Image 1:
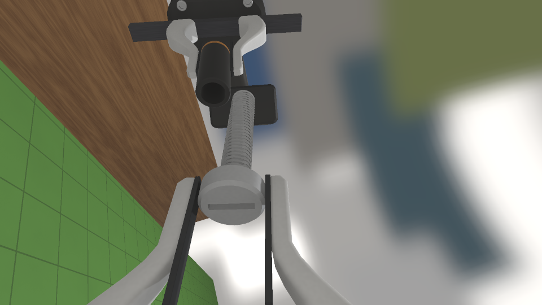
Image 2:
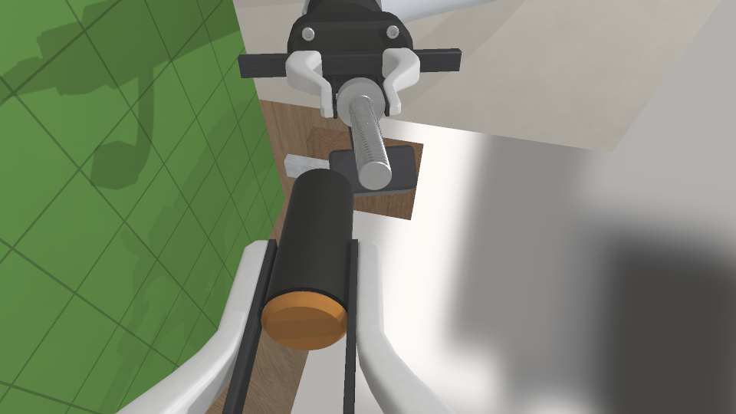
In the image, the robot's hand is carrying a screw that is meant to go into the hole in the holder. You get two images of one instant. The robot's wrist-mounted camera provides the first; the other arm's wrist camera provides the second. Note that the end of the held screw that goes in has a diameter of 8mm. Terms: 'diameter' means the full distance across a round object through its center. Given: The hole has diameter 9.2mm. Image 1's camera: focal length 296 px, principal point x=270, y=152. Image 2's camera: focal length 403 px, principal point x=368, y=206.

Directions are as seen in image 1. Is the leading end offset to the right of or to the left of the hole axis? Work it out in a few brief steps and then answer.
Leading end at x=243, y=99, hole at x=213, y=93
Gap along the axis ≈ 8.7 mm
Pushed straight in, it lands at x=242, y=86
Its miss has a component of 29.5 px to the right
Scale that way ≈ 2.75 px/mm
Offset = 29.5 / 2.75 = 10.7 mm
Answer: right

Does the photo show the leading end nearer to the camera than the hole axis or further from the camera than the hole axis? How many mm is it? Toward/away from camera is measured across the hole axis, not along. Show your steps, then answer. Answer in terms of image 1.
Leading end at x=243, y=99, hole at x=213, y=93
Gap along the axis ≈ 8.7 mm
Pushed straight in, it lands at x=242, y=86
Its miss has a component of 7.9 px nearer to the camera
Scale that way ≈ 2.38 px/mm
Offset = 7.9 / 2.38 = 3.3 mm
Answer: nearer, 3.3 mm

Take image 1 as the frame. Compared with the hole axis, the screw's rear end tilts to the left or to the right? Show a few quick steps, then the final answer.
Leading end at x=243, y=99
30 mm back along its center line: x=237, y=156
If it were straight, that would be at x=248, y=160
The difference has a component of 10.9 px to the left
At about 3.72 px/mm, that's 10.9 / 3.72 = 2.9 mm
Its rear end leans asin(2.9 / 30) = 6° that way, so its leading end points to the right
Answer: left

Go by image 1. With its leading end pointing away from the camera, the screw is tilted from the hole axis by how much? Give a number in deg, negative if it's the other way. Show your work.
If it were straight, the screw would be seen about 33° from end-on
It's seen about 30° from end-on
Its rear end leans 33 - 30 = 3° nearer to the camera, so its leading end points further from the camera
Answer: 3

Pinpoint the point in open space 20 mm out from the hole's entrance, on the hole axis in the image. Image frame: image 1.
x=211, y=127

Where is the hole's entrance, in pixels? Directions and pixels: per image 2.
x=323, y=192

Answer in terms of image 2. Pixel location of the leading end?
x=375, y=176

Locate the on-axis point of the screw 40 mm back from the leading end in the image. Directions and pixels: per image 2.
x=361, y=108

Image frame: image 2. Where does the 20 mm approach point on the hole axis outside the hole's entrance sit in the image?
x=330, y=143

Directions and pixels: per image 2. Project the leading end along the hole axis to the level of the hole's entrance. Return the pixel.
x=375, y=200

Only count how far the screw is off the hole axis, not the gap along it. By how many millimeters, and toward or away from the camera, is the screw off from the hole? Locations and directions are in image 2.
1.2 mm away from the camera.

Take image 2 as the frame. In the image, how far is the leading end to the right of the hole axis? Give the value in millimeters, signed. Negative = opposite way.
11.2

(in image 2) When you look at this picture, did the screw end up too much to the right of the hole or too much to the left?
right
